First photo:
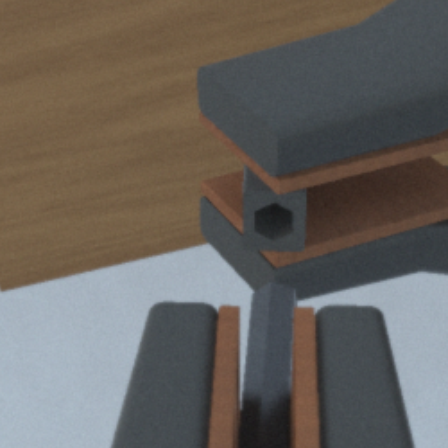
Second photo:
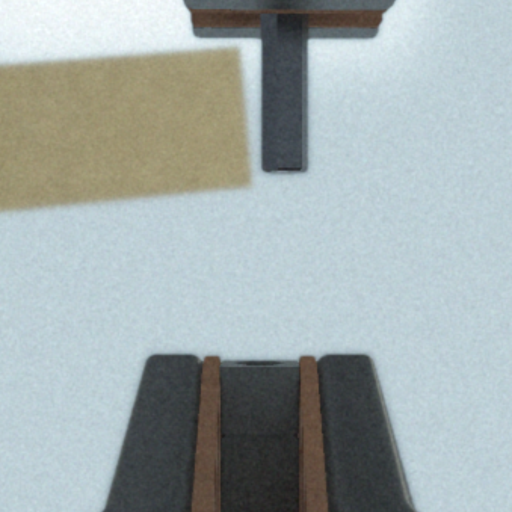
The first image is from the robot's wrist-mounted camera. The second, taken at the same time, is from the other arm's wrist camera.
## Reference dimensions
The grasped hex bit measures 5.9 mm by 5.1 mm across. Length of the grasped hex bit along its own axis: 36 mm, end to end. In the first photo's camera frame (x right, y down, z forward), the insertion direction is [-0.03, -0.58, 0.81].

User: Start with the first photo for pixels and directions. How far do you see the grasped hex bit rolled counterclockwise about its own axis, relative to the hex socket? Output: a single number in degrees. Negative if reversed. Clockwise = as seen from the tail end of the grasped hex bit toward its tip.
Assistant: 11
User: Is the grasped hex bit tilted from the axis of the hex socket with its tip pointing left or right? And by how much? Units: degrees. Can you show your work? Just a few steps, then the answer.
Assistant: Tip at (275, 299)
20 mm back along its center line: (267, 406)
If it were straight, that would be at (274, 406)
The difference has a component of 6.6 px left
At about 9.32 px/mm, that's 6.6 / 9.32 = 0.7 mm
Its tail end leans asin(0.7 / 20) = 2° that way, so its tip points right
Answer: Right, 2°
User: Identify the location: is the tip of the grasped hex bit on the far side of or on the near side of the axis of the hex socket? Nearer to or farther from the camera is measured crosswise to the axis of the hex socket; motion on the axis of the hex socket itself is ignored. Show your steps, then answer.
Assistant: The first photo: tip at (275, 299), hex socket at (274, 221)
The second photo: tip at (284, 173), hex socket at (259, 362)
Let g be the gap along the axis, d the offset away from the first photo's camera, and s the offset to the right in the first photo
s ≈ 0.3 mm
In the first photo it looks 9.3 mm out along the axis: 0.52 g + 0.86 d = 9.3
In the second photo it looks 22.8 mm out along the axis: 0.99 g - 0.1 s = 22.8
Solving: g = 23.1 mm, d = -3.1 mm
Answer: Near side
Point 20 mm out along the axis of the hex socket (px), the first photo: (273, 306)
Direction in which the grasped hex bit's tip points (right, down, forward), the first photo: [0.01, -0.58, 0.81]
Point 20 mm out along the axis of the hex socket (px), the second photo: (259, 198)
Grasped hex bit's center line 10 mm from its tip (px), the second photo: (284, 88)
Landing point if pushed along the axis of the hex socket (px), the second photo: (284, 363)
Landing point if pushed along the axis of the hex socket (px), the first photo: (276, 202)
